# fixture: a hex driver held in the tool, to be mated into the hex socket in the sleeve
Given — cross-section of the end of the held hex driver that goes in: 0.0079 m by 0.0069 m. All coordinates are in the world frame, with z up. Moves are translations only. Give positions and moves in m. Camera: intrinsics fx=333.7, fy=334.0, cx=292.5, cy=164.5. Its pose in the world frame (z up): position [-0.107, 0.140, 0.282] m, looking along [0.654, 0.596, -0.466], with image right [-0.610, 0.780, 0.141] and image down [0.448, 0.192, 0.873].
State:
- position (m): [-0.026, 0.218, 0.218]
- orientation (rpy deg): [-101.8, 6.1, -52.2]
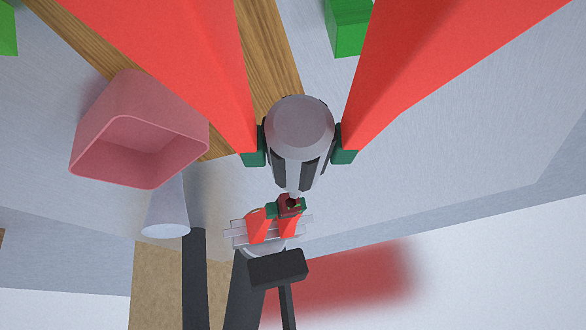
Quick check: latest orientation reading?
[-101.8, 6.1, -52.2]
